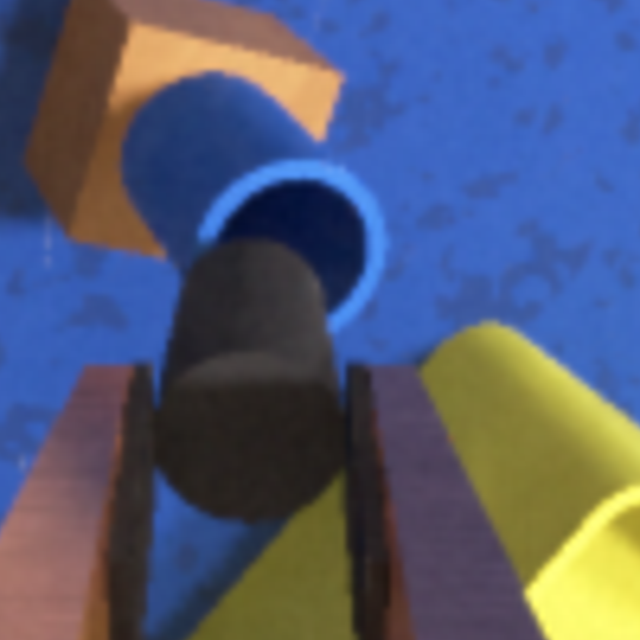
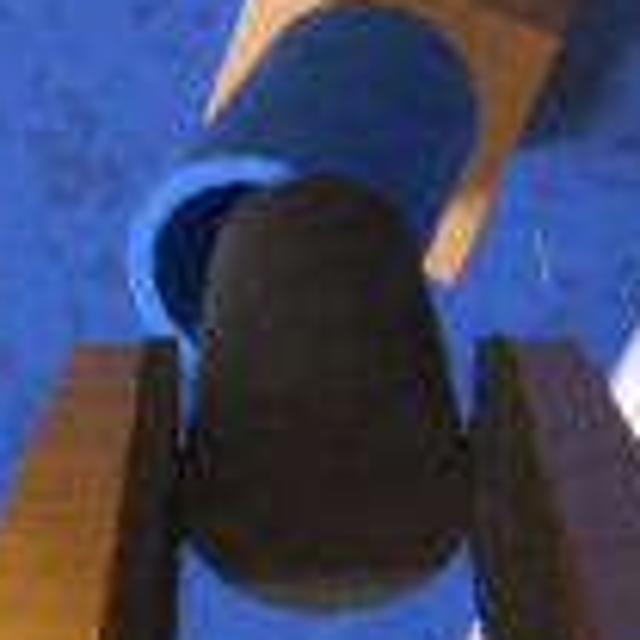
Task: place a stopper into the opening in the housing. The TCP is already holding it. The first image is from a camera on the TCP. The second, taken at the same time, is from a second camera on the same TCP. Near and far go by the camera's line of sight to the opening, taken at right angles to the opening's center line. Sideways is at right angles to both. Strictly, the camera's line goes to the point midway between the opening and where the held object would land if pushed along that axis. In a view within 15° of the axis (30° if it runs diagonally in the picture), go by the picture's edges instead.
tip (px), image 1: [250, 305]
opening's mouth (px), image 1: [290, 256]
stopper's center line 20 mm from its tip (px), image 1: [249, 384]
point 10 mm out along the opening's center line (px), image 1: [318, 289]
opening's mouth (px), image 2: [258, 283]
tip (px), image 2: [316, 265]
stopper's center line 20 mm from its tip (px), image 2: [322, 401]
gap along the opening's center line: 2.7 mm
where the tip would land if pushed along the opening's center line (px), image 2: [325, 249]
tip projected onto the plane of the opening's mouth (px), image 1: [243, 296]
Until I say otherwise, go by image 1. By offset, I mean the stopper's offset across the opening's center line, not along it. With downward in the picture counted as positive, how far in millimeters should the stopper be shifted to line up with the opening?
-4.4 mm
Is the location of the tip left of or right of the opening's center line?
left
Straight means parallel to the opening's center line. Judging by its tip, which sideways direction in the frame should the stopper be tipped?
Left
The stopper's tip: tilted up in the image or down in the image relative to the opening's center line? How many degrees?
1 deg up
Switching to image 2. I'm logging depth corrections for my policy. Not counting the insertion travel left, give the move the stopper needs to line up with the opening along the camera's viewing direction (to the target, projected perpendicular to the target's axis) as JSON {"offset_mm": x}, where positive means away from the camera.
{"offset_mm": 6.5}
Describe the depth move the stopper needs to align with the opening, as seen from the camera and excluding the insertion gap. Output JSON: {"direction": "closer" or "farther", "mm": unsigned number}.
{"direction": "farther", "mm": 6.5}
